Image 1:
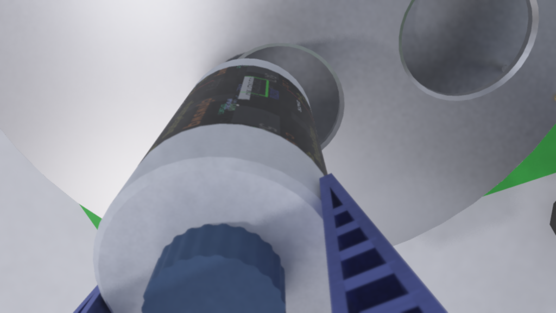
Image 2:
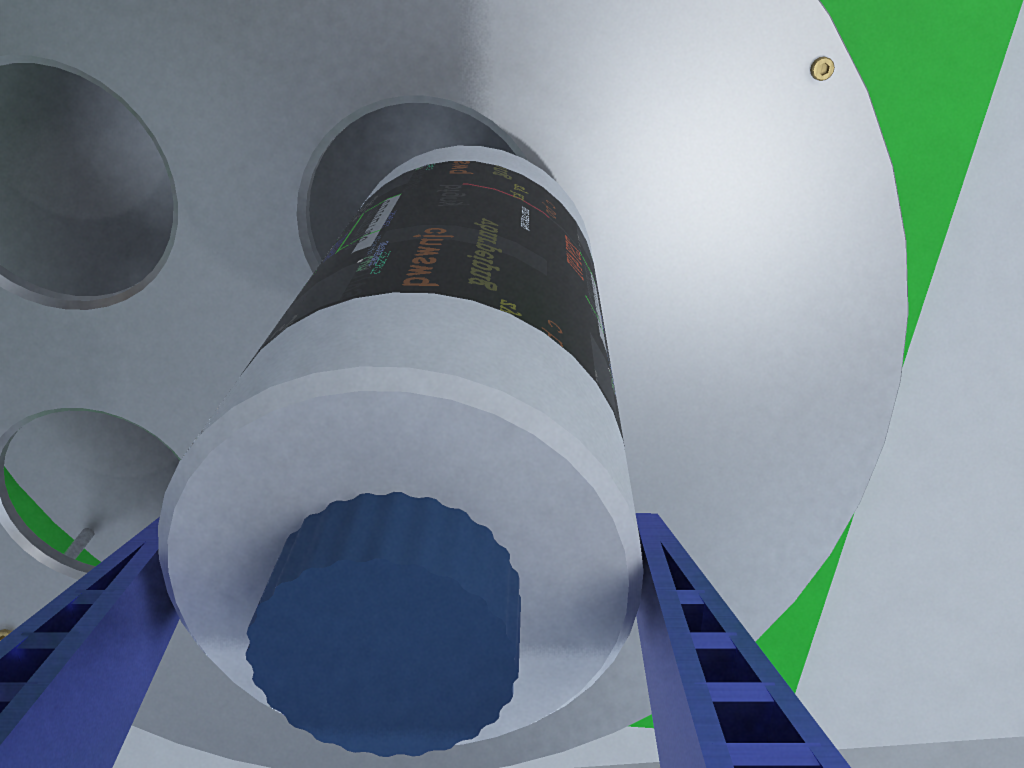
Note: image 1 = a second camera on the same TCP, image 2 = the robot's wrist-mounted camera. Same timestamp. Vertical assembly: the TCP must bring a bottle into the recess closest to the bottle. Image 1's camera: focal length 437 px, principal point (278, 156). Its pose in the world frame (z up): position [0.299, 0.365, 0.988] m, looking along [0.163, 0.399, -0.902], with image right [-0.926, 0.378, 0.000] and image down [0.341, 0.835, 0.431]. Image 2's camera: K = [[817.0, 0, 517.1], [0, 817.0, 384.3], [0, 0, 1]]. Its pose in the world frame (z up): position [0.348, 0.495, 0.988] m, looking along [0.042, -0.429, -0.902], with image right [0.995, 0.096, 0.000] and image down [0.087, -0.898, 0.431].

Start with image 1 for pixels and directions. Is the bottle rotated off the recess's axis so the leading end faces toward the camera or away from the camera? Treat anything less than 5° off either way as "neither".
neither
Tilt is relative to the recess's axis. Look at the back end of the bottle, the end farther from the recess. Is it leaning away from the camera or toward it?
Toward it
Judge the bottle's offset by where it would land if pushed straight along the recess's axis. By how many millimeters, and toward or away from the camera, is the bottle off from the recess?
2 mm away from the camera.
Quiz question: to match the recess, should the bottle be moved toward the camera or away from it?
Toward it
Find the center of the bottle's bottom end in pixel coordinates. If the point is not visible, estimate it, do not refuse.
(249, 120)
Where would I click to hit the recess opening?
(280, 107)
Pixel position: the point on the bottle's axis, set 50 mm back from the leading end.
(242, 160)
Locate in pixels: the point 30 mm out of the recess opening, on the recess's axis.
(280, 128)
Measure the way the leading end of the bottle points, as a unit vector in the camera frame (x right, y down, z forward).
[0.00, -0.39, 0.92]
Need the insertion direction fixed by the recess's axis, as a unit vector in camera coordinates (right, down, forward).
[0.00, -0.43, 0.90]
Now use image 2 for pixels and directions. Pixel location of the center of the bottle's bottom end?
(471, 266)
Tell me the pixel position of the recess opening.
(421, 226)
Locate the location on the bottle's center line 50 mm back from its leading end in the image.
(453, 349)
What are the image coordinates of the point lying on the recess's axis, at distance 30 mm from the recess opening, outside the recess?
(408, 258)
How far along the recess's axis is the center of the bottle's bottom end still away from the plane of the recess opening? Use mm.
16 mm
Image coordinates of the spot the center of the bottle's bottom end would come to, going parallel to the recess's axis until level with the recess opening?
(474, 248)
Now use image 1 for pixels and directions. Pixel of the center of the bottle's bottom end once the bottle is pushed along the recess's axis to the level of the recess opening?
(251, 109)
